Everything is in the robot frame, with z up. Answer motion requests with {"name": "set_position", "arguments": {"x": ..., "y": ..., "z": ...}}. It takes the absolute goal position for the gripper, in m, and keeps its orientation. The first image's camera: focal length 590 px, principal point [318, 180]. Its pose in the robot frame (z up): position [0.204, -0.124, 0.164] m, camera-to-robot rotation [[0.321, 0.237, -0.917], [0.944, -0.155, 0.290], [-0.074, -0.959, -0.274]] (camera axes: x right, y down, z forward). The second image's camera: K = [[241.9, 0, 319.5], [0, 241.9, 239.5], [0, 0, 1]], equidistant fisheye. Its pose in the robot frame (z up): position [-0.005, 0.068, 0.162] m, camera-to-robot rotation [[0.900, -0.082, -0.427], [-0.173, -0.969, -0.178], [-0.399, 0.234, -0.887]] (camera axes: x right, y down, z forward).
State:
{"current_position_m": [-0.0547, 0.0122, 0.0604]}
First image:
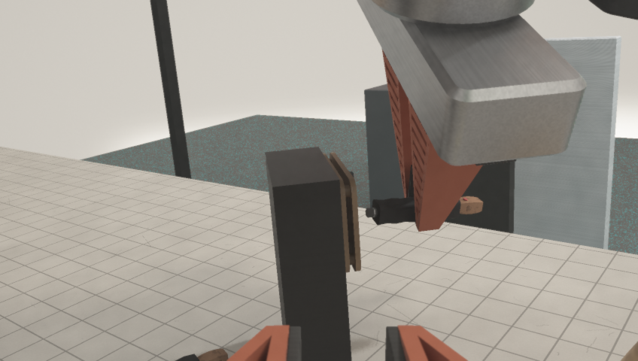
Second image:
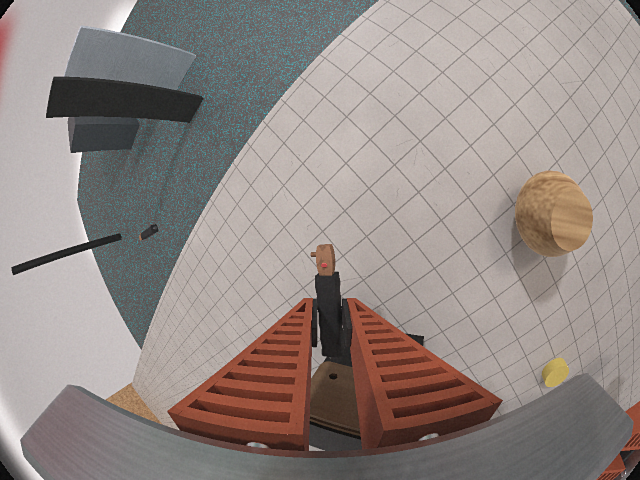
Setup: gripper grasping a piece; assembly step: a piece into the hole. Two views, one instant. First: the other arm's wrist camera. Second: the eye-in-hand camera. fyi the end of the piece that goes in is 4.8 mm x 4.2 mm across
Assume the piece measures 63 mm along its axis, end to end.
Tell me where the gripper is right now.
[-0.0547, 0.0122, 0.0604]
